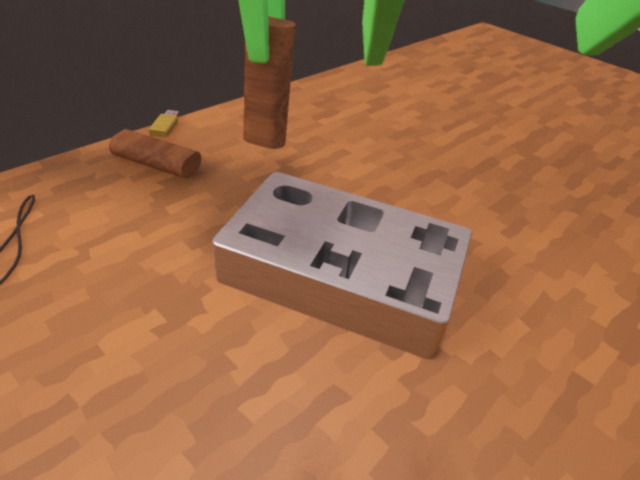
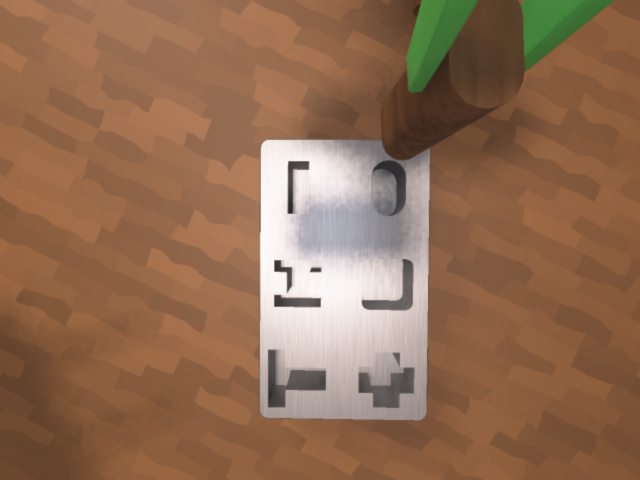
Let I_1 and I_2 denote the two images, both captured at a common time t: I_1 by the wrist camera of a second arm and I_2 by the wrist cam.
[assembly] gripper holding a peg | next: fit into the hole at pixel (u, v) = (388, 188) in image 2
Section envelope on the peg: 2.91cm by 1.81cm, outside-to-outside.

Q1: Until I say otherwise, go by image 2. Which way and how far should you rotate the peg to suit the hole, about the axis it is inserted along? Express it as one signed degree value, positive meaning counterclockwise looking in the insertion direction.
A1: -3°
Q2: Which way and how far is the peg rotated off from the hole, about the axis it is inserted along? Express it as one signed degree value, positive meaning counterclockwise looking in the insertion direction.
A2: +3°
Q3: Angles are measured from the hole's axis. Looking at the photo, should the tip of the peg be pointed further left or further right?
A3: It should be pointed further right.
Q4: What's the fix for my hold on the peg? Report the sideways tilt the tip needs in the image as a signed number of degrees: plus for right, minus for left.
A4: 4°
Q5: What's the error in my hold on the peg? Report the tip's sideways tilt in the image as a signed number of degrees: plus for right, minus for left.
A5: -4°
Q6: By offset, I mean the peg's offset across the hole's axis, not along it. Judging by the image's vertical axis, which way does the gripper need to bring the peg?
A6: Down
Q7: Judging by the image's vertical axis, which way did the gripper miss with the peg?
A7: Up
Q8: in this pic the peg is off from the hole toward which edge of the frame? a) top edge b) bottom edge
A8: a
